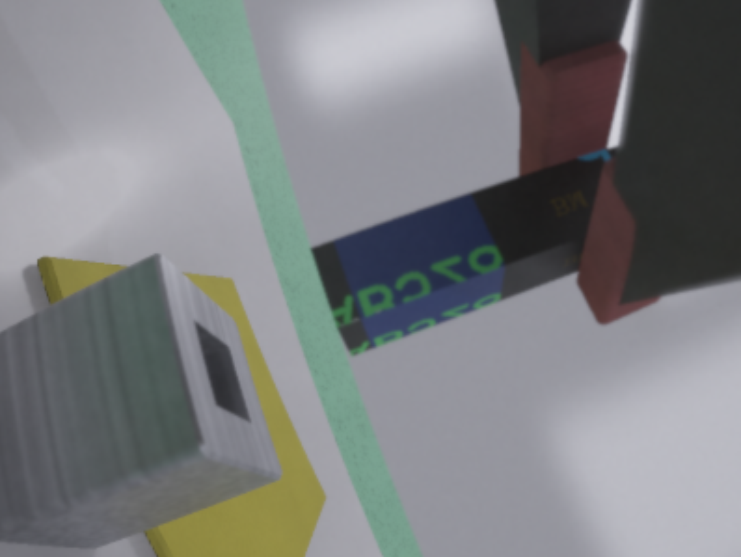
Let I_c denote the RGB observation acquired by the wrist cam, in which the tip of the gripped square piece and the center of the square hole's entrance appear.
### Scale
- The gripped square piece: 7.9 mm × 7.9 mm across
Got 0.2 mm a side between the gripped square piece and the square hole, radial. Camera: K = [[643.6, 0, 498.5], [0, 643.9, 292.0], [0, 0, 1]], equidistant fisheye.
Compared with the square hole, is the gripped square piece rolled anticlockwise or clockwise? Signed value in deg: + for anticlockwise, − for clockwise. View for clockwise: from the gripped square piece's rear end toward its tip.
0

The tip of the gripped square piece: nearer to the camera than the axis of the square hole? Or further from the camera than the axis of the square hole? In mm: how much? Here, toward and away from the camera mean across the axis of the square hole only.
Further, 0.2 mm

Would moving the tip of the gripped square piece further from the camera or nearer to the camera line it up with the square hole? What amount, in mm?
Nearer, 0.2 mm

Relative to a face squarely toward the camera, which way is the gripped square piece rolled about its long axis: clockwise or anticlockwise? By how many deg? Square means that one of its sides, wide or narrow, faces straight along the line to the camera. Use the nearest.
Clockwise, 25°

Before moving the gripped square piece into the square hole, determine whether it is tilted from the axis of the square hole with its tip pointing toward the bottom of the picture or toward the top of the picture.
Up

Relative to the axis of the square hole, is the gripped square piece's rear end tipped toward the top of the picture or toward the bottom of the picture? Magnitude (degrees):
Down, 2°

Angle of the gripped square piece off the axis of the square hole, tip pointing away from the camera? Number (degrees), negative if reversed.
-4

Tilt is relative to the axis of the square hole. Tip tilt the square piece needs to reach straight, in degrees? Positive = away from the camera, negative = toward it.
+4°

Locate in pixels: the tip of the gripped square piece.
(331, 304)

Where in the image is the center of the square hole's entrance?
(223, 373)

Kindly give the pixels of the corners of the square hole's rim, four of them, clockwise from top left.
(193, 319), (229, 346), (252, 423), (215, 405)

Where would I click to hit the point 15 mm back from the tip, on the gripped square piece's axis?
(484, 248)

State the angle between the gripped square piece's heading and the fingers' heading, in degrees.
94°

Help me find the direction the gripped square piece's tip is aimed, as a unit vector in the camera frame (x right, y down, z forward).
[-0.92, 0.34, -0.21]

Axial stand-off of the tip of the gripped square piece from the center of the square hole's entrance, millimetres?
11.9 mm

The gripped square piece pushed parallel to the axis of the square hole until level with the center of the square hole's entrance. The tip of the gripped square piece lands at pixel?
(215, 353)

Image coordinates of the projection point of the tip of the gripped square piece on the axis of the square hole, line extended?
(339, 324)

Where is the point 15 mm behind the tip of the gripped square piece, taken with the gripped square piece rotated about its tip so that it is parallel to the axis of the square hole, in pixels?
(483, 241)

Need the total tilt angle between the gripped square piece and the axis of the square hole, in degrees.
4°
